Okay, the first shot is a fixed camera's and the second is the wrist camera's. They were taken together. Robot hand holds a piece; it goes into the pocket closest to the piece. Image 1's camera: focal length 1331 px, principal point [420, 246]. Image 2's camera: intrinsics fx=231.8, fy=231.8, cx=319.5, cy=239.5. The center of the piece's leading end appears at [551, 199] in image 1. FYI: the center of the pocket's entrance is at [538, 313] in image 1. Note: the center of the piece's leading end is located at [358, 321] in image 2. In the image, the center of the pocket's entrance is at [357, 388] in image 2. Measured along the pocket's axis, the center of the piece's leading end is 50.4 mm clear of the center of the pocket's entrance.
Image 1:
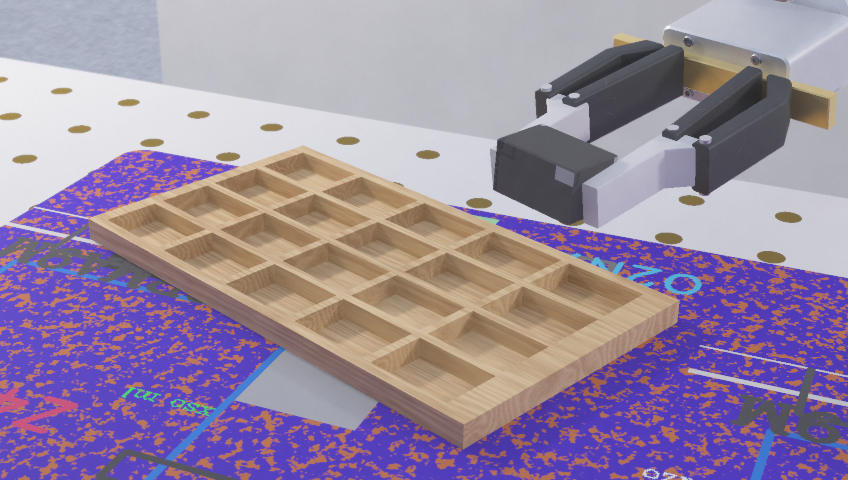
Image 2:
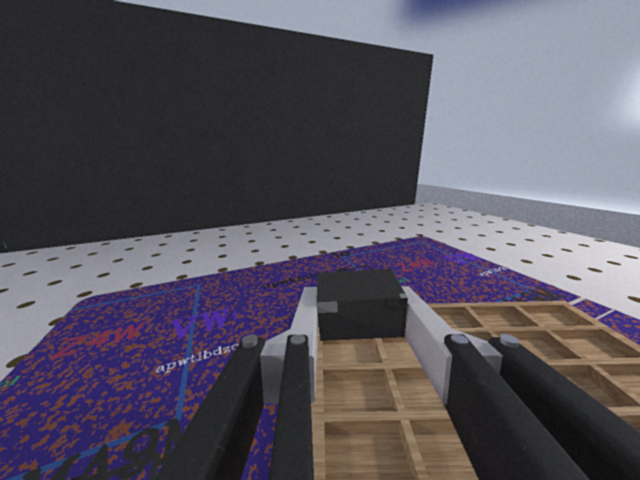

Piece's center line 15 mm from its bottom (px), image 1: [555, 164]
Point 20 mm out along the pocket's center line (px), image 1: [541, 269]
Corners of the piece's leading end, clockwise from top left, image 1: [494, 191], [536, 175], [608, 208], [567, 225]
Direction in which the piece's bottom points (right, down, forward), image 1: [-0.06, 0.88, 0.47]
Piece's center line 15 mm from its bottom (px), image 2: [357, 296]
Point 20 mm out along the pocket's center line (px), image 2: [358, 363]
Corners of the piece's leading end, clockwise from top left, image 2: [321, 307], [389, 304], [403, 337], [321, 341]
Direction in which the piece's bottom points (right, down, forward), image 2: [0.07, 0.93, 0.36]
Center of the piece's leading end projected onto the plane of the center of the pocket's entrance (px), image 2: [354, 391]
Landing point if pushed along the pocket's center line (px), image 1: [544, 313]
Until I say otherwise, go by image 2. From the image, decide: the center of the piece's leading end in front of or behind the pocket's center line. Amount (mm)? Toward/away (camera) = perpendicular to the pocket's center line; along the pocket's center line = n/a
2.0 mm in front
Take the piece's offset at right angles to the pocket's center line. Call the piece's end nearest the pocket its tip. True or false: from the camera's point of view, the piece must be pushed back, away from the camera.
True
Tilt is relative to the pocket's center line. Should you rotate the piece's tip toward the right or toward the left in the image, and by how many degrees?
Toward the left, 3°
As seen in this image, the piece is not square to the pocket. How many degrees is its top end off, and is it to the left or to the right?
3 degrees, to the left
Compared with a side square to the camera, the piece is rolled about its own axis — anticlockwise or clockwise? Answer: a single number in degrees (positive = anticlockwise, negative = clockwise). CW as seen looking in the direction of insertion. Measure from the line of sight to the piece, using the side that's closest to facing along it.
7
